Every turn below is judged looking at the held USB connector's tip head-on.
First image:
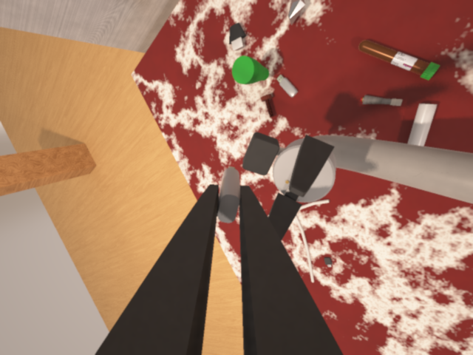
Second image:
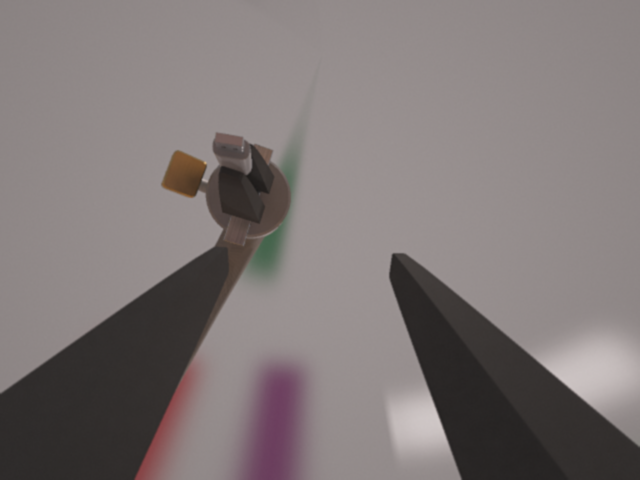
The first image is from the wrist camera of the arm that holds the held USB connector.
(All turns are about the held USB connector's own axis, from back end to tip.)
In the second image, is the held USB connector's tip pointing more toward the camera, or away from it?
toward

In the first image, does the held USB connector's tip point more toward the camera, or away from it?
away

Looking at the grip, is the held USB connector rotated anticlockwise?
yes
